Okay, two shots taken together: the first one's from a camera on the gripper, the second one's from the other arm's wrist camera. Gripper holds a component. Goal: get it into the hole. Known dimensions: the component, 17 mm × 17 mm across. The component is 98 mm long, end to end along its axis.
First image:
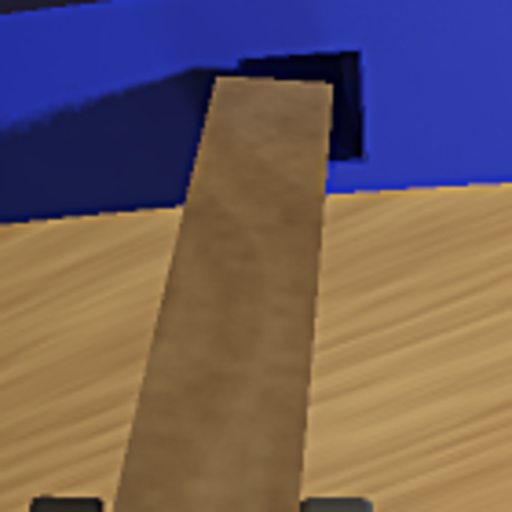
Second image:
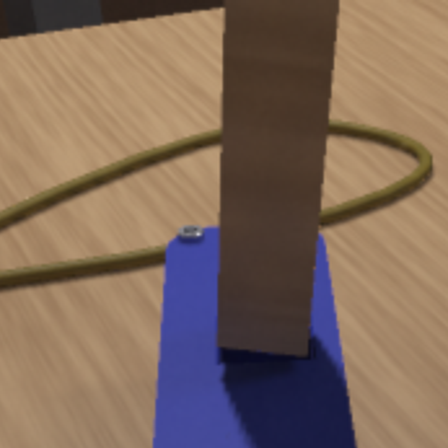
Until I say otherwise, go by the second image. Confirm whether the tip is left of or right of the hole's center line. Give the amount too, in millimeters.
right, 0.3 mm

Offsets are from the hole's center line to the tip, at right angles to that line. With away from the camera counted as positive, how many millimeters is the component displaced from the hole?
-4.7 mm

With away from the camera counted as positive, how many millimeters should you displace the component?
4.7 mm

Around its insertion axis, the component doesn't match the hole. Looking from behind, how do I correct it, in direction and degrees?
Counter-clockwise by 6°

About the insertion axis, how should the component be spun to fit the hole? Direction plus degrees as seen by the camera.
CCW 6°

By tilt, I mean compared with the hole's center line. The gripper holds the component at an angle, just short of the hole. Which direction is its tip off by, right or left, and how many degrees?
Left, 7 degrees

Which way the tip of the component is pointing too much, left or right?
It points too much to the left.

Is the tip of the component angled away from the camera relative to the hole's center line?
yes
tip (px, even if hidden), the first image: (273, 127)
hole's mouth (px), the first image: (302, 111)
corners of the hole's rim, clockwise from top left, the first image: (237, 61), (358, 52), (363, 160), (247, 169)
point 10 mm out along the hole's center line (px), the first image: (306, 137)
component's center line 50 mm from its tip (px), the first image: (240, 343)
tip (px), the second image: (265, 326)
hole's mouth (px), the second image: (264, 336)
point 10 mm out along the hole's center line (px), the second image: (261, 290)
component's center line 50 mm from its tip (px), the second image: (280, 69)
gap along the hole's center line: 4.7 mm
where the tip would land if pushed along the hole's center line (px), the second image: (267, 348)
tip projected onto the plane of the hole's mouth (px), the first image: (271, 115)

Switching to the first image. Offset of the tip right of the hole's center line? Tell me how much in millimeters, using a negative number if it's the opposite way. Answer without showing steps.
-4.7

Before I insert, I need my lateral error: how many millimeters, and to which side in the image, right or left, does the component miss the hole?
4.7 mm, left

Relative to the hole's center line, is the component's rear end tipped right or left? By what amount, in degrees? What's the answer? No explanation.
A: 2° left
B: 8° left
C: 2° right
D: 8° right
B

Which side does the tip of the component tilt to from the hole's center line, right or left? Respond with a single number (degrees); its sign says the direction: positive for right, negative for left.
8
